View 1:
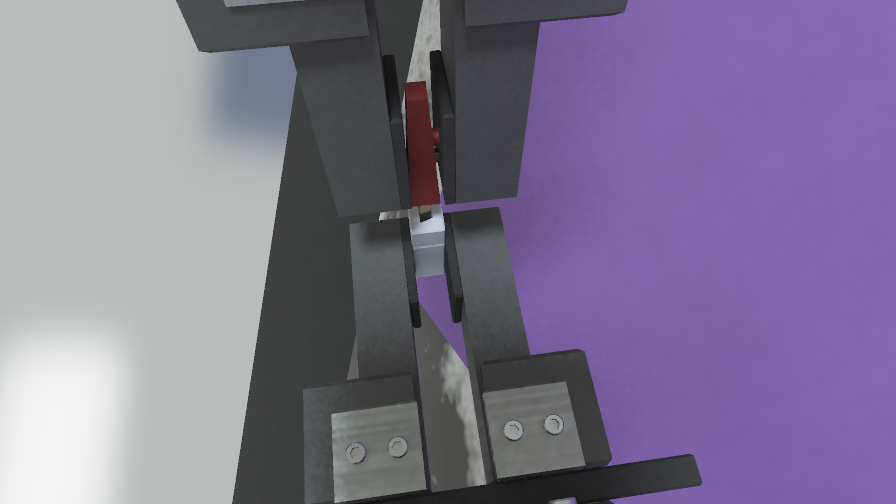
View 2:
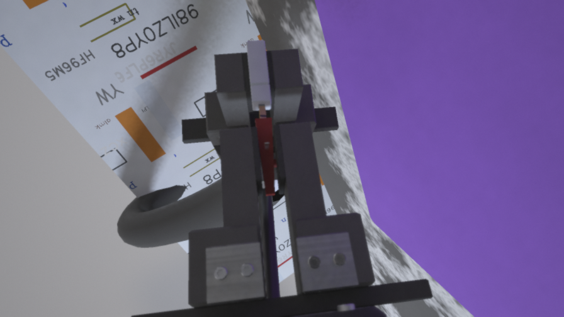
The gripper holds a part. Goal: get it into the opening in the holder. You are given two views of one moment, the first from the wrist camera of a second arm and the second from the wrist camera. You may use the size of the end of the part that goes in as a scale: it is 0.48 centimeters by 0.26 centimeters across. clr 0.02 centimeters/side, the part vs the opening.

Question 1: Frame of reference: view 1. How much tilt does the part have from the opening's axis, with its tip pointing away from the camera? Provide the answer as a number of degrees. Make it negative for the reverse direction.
-2
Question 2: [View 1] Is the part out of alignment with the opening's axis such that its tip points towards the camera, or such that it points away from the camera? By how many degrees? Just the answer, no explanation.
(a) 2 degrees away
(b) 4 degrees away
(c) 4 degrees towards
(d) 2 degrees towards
d
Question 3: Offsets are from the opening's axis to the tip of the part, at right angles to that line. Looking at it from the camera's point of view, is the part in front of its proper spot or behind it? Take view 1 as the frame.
behind
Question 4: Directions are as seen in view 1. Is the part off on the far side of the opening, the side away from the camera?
Yes
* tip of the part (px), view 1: x=424, y=205
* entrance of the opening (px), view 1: x=425, y=212
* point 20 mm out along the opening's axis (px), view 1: x=422, y=163
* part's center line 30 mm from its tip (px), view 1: x=418, y=118
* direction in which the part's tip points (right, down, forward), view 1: [0.00, 0.43, 0.90]
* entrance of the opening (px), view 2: x=261, y=106
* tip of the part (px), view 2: x=262, y=107
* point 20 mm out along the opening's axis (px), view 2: x=266, y=151
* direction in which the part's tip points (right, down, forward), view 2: [-0.10, -0.96, 0.25]
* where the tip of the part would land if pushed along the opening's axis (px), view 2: x=261, y=105
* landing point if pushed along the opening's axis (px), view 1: x=424, y=207
